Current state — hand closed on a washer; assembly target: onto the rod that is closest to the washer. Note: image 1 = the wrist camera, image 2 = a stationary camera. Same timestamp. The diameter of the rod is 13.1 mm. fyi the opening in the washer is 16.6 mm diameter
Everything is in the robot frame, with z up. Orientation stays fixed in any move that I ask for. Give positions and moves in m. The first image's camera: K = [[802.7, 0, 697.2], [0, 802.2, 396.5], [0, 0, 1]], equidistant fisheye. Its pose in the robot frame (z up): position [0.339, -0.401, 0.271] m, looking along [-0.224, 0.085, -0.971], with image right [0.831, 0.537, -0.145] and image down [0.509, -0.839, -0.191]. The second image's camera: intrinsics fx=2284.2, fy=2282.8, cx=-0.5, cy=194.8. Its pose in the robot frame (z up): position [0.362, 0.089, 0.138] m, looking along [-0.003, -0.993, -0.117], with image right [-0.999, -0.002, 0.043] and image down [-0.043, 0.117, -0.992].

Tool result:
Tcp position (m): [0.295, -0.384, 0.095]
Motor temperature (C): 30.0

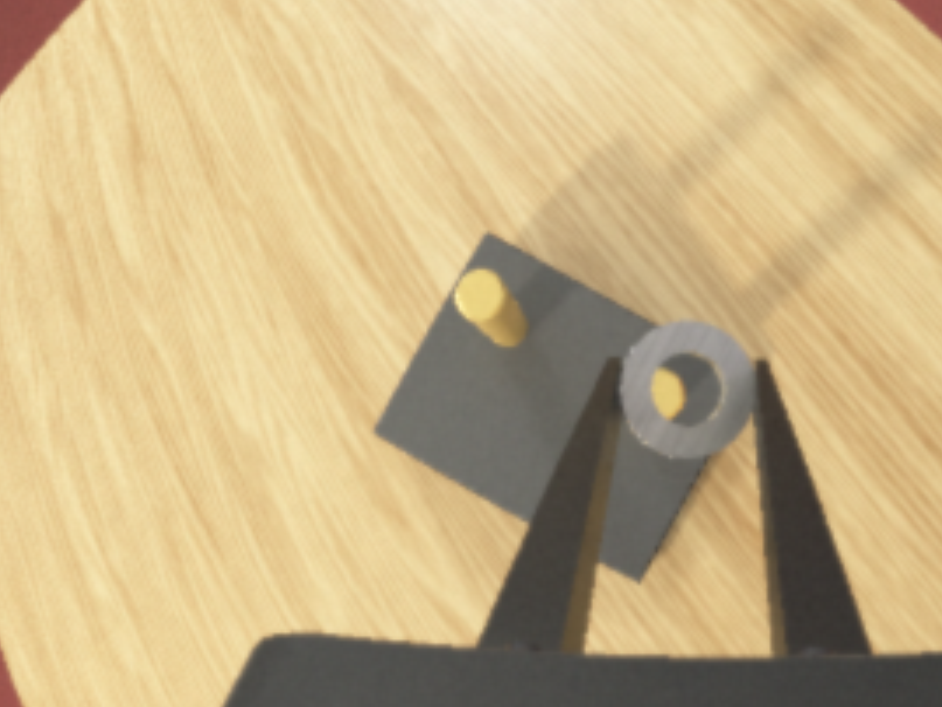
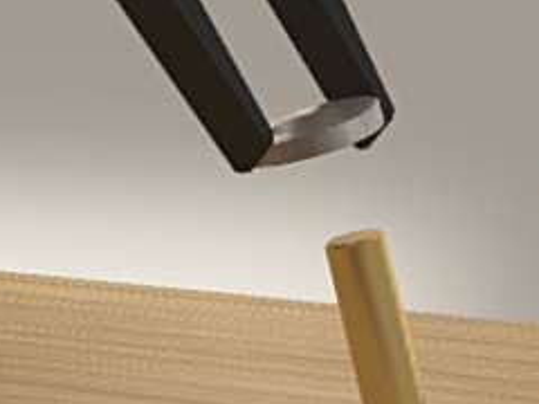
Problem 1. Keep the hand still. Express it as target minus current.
[0.000, 0.000, 0.000]
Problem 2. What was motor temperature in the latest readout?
30.0 C
